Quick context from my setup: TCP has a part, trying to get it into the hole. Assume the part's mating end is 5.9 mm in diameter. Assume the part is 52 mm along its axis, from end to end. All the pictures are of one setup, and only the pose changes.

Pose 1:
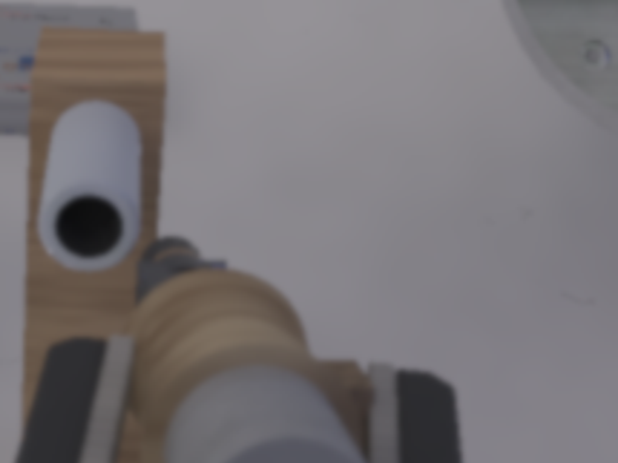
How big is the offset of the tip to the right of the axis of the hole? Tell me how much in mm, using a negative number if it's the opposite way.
7.6

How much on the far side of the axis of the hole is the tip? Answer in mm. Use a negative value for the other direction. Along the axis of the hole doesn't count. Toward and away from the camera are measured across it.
3.5

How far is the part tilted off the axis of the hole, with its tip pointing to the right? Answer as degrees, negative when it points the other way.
-6

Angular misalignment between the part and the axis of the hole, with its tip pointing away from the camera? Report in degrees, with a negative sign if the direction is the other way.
8

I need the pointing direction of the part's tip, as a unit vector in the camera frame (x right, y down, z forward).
[-0.13, -0.22, 0.97]

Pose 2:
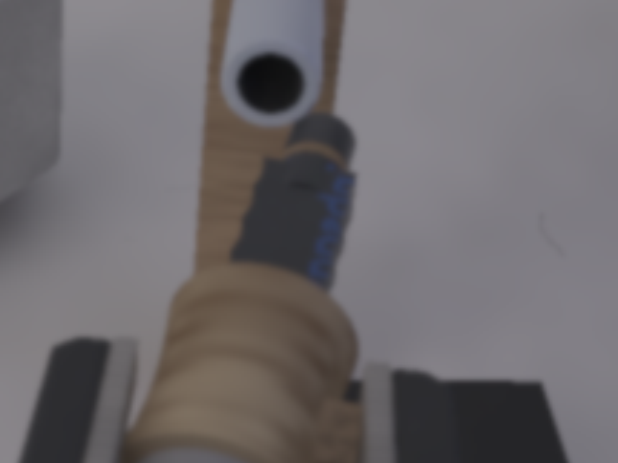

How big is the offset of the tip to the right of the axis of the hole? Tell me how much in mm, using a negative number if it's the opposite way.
5.0

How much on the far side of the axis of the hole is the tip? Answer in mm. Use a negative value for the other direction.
1.2

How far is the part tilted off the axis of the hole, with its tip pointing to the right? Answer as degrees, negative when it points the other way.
9

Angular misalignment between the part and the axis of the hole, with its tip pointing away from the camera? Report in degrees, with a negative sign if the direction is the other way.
-11

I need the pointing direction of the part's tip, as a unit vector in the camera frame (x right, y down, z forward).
[0.26, -0.61, 0.75]

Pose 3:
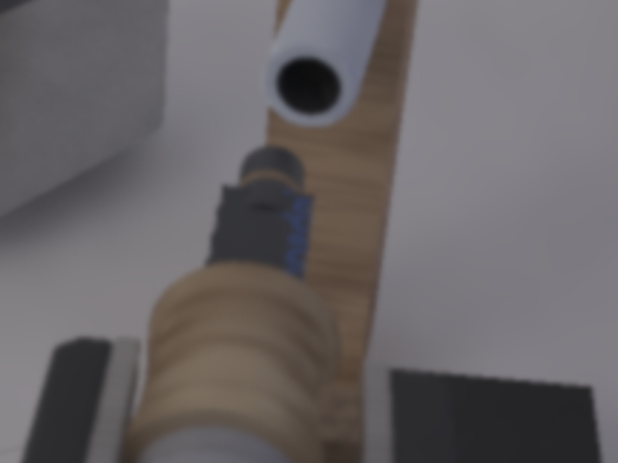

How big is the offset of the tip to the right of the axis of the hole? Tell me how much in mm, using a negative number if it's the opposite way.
-0.3

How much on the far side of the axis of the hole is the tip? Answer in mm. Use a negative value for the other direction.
3.0

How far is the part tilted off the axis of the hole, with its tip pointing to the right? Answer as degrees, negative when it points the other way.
-6

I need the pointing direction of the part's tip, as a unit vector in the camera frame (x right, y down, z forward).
[0.15, -0.51, 0.85]

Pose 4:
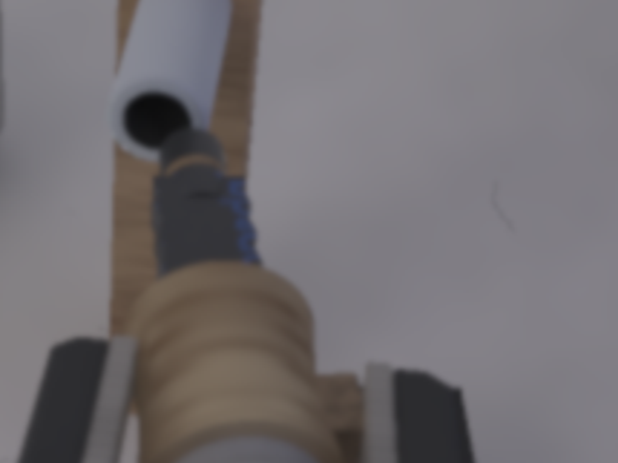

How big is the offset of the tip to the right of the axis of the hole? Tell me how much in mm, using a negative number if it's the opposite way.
3.7

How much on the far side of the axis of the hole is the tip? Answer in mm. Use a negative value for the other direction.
1.5

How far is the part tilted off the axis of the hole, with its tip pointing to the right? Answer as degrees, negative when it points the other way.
-11

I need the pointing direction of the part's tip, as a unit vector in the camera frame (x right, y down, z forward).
[-0.07, -0.56, 0.83]

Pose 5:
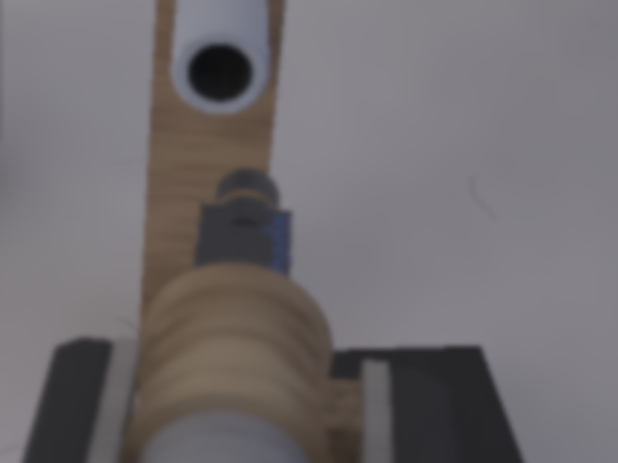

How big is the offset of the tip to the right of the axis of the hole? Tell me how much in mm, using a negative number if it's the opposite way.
2.6

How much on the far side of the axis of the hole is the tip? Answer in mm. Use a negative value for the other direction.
6.7

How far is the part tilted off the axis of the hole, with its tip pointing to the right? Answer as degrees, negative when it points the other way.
2

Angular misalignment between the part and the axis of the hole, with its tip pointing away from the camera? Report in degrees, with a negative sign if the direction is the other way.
4

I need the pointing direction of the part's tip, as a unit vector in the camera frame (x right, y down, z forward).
[0.09, -0.44, 0.90]

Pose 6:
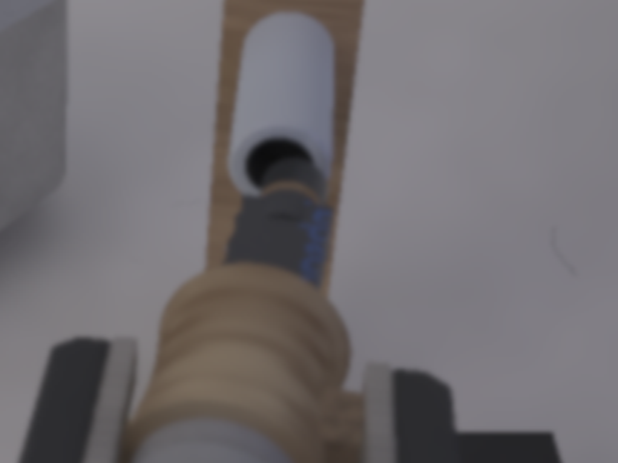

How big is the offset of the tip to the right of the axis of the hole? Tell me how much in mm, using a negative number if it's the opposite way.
1.6

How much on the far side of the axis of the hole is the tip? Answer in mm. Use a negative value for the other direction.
1.3

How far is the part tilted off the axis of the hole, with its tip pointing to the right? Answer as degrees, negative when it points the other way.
6

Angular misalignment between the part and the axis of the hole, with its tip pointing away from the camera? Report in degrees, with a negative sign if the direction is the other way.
3

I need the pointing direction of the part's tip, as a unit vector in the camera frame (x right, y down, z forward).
[0.20, -0.47, 0.86]

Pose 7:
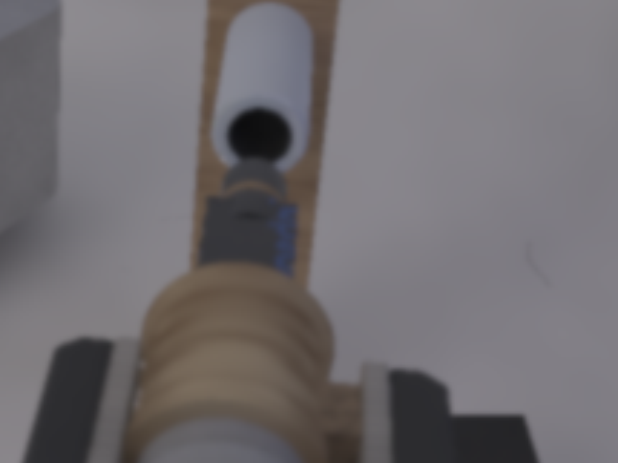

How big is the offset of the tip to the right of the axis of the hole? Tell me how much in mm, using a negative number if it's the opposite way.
0.0

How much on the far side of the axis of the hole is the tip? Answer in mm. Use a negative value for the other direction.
0.0

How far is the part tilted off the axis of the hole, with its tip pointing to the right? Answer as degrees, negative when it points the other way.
0

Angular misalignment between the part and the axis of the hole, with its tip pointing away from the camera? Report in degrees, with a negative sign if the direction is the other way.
0

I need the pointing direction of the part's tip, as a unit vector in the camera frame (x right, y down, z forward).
[0.10, -0.47, 0.88]

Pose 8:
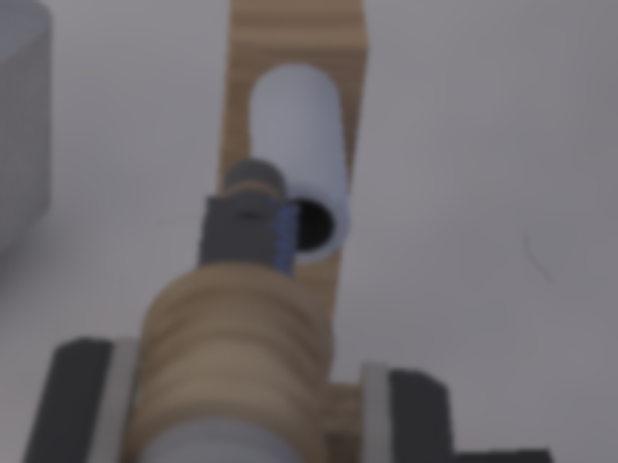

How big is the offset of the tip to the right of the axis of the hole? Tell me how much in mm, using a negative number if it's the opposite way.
-4.2

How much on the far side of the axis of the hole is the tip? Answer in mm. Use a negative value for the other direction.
-5.8

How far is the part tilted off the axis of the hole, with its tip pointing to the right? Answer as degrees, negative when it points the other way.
3

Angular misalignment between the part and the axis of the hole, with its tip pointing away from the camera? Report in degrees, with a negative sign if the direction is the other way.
5

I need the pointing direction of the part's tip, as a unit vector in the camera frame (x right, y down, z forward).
[0.10, -0.47, 0.88]
